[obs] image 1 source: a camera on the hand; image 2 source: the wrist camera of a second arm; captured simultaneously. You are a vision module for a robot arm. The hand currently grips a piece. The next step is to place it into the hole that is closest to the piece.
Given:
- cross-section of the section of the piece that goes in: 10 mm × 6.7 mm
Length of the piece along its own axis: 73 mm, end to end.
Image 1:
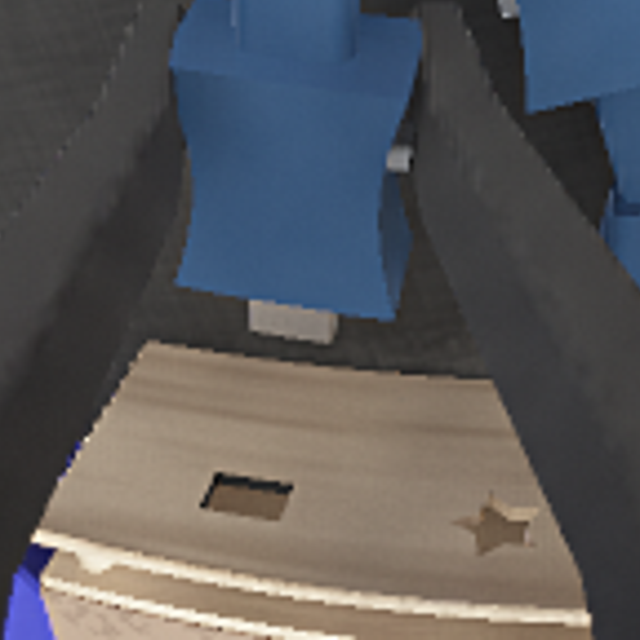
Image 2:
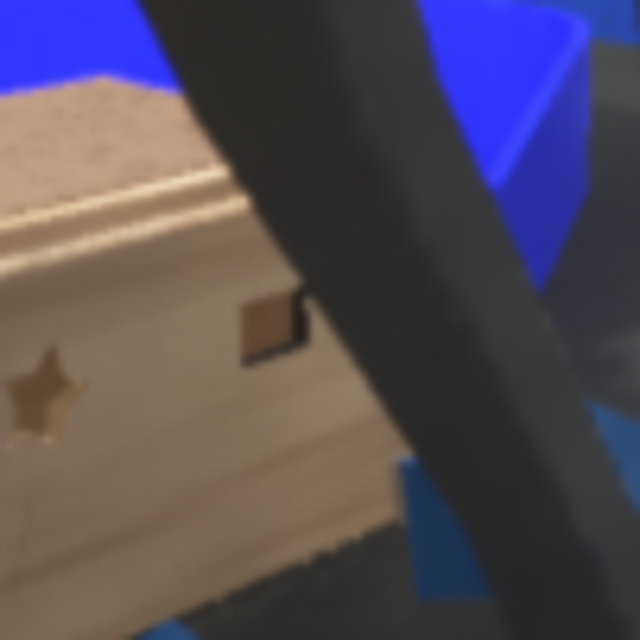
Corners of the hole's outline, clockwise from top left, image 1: (215, 471), (294, 484), (279, 522), (198, 508)
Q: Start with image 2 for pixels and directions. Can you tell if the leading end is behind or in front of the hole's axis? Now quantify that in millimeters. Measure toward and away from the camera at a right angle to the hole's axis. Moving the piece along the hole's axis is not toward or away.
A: 0.9 mm in front
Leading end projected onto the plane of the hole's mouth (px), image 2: (241, 420)
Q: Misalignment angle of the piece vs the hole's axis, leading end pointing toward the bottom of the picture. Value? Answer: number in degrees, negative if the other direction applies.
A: 5
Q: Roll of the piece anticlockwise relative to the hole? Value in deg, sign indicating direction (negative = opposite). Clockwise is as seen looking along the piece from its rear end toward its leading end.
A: 1
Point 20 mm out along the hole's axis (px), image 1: (233, 391)
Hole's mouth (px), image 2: (275, 326)
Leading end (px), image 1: (296, 319)
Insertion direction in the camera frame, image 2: [-0.85, -0.29, 0.45]
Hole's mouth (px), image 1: (246, 496)
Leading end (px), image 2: (426, 480)
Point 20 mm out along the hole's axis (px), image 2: (419, 369)
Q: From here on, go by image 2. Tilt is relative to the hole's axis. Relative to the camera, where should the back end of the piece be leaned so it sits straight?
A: Away from the camera
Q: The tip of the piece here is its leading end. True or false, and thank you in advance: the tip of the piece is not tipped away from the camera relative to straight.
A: False
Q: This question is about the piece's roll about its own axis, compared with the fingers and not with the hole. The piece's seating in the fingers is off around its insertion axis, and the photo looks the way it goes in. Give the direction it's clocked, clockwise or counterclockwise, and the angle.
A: clockwise, 13°
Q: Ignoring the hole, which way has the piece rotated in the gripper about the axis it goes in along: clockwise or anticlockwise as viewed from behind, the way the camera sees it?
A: clockwise
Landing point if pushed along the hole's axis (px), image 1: (307, 456)
